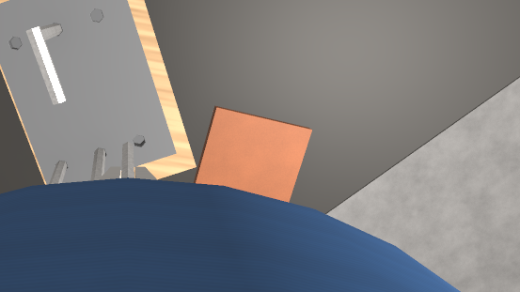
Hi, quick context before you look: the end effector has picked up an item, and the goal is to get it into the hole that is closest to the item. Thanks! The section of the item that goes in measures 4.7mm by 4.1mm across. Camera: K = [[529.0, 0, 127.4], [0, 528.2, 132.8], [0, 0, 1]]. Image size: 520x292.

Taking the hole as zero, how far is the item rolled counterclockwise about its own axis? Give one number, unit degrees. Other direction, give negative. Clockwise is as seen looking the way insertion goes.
-18.3

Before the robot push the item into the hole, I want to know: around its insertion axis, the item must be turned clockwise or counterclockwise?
Counterclockwise

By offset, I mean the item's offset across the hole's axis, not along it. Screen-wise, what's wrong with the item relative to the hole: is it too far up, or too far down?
It's too far up on the screen.

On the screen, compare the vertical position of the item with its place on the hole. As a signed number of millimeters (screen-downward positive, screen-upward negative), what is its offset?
-2.4 mm

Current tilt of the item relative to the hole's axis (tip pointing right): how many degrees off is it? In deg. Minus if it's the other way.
1.4

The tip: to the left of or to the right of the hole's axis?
left

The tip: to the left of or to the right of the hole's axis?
left

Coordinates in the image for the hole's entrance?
[138, 141]

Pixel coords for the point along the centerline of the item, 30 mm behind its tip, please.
[127, 170]

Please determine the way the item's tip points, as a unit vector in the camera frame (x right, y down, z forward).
[0.00, -0.23, 0.97]

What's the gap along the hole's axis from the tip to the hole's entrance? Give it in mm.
Hard to tell from nearly end-on: probably 1 to 25 mm. A look from the side would settle it.

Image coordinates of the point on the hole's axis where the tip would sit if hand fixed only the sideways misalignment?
[141, 153]

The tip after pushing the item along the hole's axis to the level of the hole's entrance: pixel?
[126, 135]
